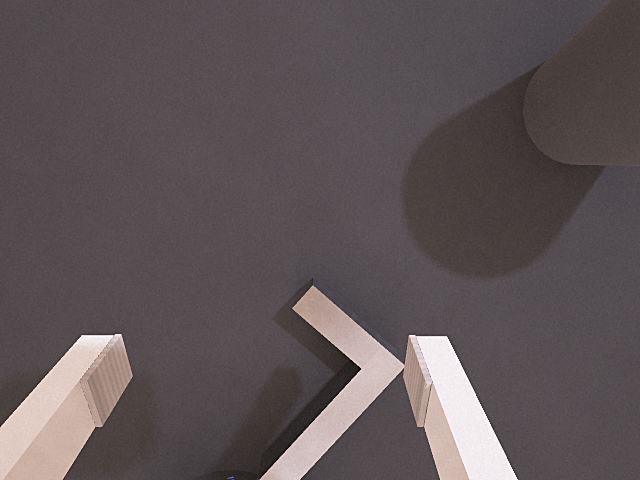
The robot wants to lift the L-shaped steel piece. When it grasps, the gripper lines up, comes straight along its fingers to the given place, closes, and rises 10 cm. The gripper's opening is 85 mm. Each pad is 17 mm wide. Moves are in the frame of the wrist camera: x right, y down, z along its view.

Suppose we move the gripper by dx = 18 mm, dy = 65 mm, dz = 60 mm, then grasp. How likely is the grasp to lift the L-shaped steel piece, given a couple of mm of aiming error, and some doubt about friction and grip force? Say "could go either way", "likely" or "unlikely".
unlikely

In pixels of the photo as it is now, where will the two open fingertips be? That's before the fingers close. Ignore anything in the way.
[234, 453] and [414, 453]

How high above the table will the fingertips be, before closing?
27 mm

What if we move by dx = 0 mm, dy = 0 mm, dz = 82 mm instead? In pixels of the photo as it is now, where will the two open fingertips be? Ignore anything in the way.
[209, 306] and [369, 306]

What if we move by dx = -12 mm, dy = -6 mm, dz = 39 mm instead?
[148, 310] and [353, 311]

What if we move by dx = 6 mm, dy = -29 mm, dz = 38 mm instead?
[191, 255] and [399, 256]

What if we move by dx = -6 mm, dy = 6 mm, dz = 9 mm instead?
[125, 364] and [382, 365]

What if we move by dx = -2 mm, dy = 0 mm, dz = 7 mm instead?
[131, 348] and [393, 348]

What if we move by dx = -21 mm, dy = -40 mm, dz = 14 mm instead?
[86, 227] and [334, 228]

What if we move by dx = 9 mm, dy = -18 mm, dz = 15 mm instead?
[177, 288] and [421, 289]
